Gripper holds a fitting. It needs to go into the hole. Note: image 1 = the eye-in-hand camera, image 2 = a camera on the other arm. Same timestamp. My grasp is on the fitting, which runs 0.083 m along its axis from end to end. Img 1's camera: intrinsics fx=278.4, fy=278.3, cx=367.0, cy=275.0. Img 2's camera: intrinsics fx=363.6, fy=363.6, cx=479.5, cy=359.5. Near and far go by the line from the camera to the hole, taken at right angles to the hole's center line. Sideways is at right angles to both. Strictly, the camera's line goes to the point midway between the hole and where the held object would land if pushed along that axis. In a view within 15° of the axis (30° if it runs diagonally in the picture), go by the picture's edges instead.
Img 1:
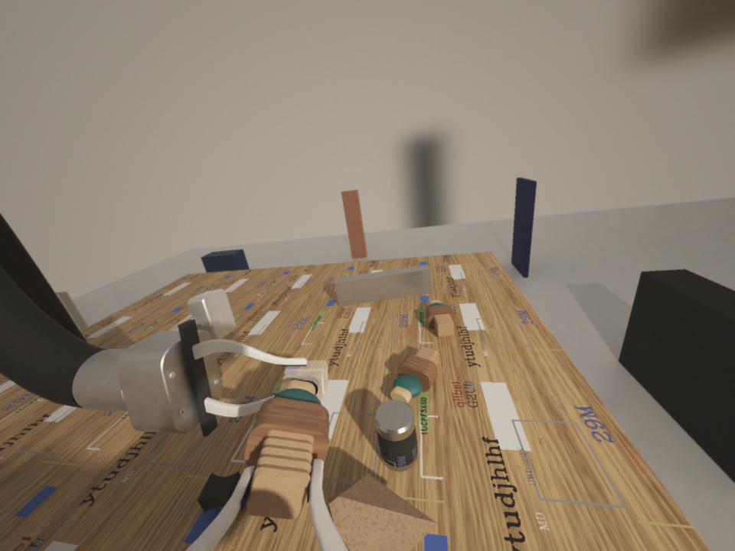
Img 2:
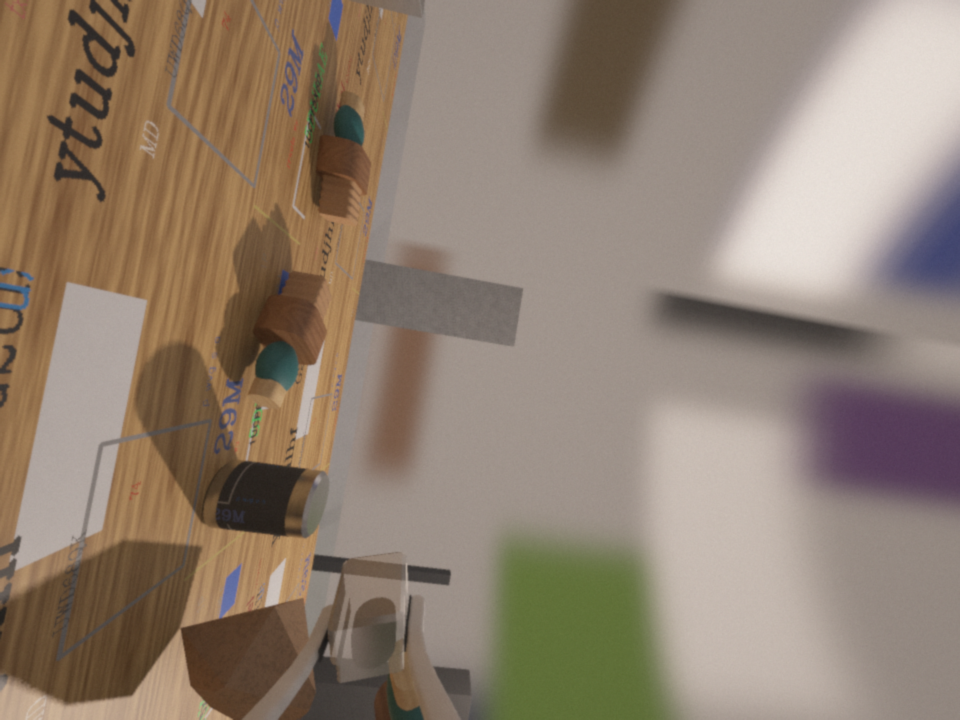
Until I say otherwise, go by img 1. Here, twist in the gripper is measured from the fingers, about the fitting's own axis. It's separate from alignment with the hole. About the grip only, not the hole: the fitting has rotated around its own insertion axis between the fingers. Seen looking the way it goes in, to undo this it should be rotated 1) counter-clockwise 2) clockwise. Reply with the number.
1
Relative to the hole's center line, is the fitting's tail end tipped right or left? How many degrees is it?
right, 5 degrees
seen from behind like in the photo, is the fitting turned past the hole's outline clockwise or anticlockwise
clockwise
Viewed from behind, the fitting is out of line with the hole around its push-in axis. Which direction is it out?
Clockwise
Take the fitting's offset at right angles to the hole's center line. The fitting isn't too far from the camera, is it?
No, it isn't.
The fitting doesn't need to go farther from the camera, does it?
Yes, it does.
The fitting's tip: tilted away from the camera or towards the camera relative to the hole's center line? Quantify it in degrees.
away, 4 degrees
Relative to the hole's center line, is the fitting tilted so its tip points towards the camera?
no
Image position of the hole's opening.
[302, 389]
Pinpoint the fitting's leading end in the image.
[300, 389]
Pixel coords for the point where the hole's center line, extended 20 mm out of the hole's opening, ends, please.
[296, 406]
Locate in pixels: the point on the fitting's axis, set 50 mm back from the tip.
[289, 441]
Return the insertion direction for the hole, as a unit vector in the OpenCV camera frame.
[-0.01, -0.20, 0.98]
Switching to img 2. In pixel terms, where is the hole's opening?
[375, 637]
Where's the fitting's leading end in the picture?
[407, 662]
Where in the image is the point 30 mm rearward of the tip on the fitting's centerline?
[412, 713]
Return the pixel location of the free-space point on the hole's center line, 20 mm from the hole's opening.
[378, 680]
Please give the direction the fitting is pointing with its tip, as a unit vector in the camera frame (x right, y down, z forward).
[-0.02, -0.96, -0.28]
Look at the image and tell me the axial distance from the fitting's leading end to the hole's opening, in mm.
16.9 mm
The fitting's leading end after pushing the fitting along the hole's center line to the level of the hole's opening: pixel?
[405, 626]
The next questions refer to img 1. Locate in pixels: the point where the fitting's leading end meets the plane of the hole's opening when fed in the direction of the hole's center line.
[305, 376]
